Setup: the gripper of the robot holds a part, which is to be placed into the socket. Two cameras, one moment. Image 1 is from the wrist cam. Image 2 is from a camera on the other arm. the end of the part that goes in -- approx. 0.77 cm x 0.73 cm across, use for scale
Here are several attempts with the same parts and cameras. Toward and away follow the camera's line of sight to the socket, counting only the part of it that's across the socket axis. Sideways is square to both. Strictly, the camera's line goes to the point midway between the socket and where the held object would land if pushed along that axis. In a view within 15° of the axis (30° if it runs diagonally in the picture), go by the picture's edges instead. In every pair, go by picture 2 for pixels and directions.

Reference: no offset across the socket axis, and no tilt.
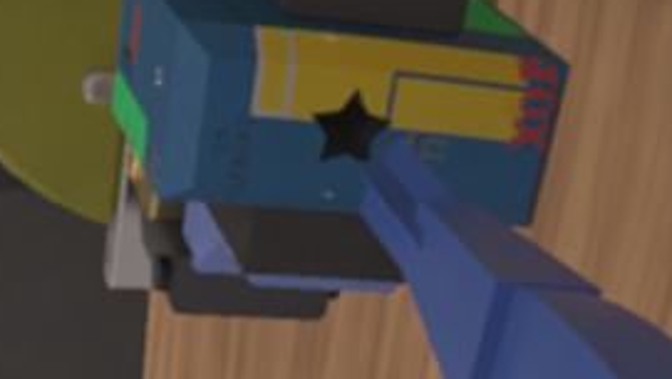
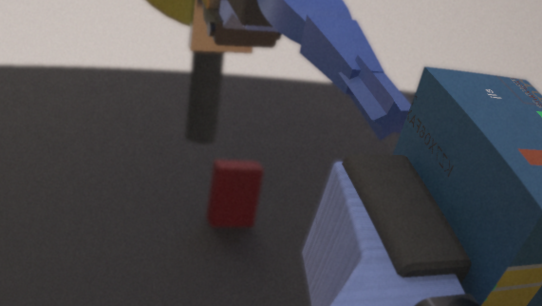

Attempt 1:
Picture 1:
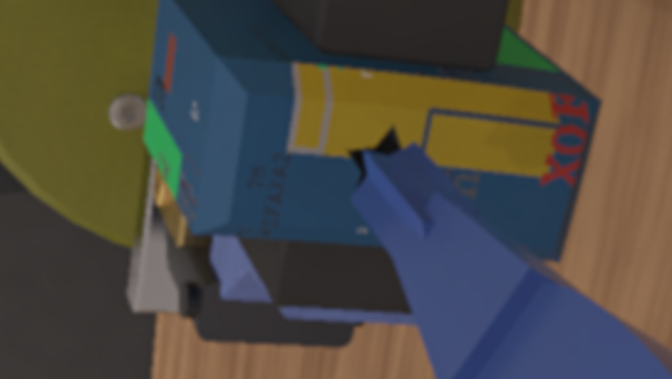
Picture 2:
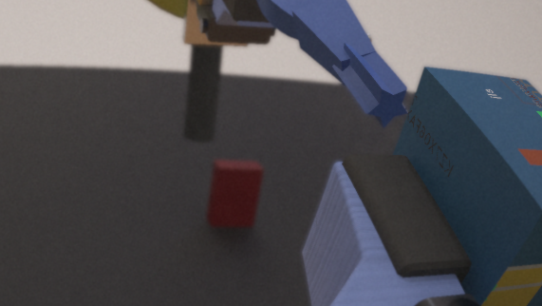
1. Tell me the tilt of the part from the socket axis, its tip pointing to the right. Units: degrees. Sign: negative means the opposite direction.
0
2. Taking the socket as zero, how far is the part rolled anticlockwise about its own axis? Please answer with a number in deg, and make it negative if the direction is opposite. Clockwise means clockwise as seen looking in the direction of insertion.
-22
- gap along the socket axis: 10 mm

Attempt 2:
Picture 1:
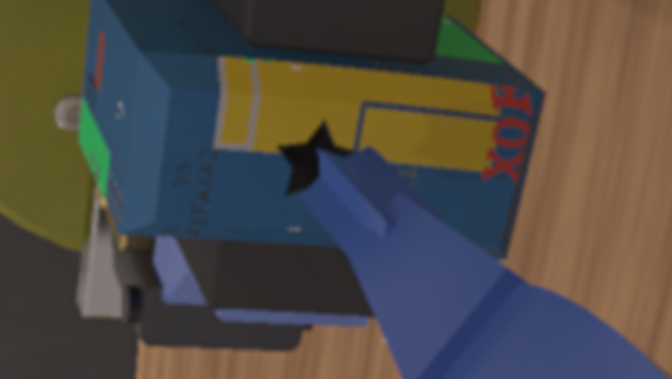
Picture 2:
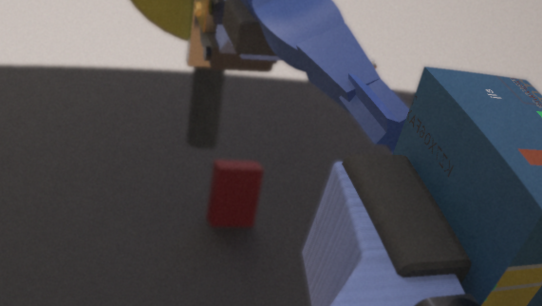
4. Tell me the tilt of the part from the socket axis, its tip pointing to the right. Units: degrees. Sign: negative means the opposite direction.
3
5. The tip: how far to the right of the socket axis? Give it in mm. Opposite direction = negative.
-1
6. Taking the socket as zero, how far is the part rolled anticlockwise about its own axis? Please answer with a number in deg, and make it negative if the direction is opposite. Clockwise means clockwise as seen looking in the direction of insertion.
-29
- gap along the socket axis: 7 mm

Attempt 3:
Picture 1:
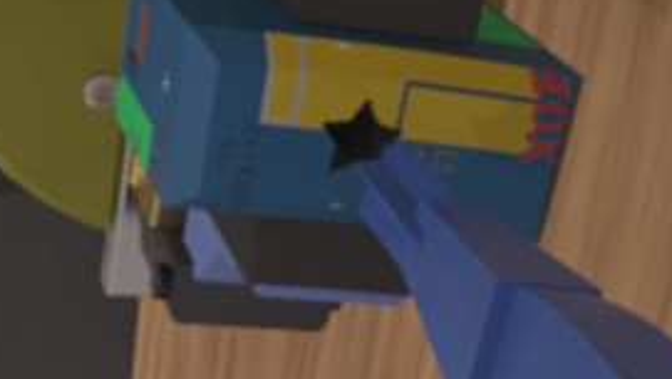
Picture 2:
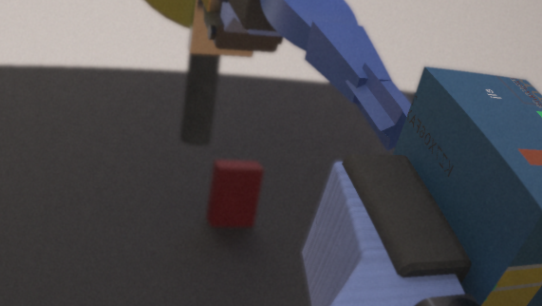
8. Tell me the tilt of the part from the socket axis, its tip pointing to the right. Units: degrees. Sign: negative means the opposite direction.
0
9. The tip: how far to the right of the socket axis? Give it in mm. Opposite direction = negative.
0
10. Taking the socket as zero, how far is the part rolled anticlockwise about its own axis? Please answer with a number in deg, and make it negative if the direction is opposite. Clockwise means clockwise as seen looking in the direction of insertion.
0
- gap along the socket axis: 8 mm

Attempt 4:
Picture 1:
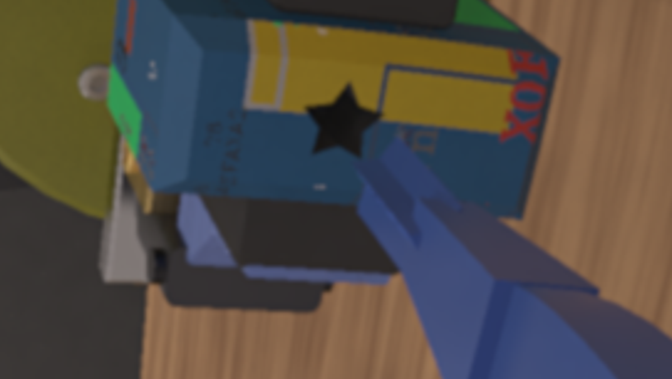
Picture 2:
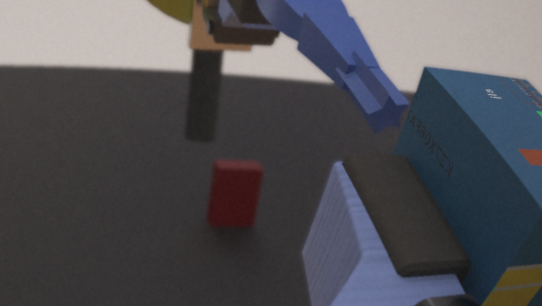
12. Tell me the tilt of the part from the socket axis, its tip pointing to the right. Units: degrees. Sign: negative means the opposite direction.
0
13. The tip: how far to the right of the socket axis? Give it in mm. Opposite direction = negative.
0
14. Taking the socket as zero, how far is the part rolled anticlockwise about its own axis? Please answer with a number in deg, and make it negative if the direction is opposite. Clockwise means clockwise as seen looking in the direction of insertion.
0
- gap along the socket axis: 13 mm
